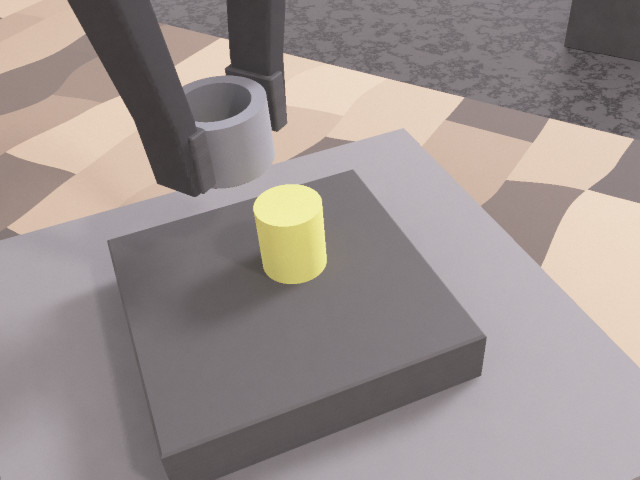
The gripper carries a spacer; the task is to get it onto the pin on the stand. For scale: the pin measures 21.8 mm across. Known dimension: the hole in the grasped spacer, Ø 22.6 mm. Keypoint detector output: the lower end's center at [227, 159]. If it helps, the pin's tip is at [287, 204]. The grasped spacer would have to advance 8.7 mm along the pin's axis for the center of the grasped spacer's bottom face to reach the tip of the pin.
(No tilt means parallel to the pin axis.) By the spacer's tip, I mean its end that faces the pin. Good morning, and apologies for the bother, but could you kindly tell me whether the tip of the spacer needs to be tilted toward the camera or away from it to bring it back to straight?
Toward

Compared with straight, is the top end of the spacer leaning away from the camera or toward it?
Toward

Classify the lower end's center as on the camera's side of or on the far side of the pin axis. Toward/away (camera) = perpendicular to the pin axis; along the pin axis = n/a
far side

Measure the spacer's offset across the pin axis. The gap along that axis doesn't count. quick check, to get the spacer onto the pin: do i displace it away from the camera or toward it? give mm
toward the camera, 17.8 mm
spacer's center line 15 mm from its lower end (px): [218, 119]
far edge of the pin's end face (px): [283, 184]
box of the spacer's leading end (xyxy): [179, 131, 275, 189]
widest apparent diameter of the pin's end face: 68 px
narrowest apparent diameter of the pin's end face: 41 px
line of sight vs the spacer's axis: 55 deg
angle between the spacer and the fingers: 2 deg
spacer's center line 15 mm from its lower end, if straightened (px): [219, 118]
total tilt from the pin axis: 2 deg
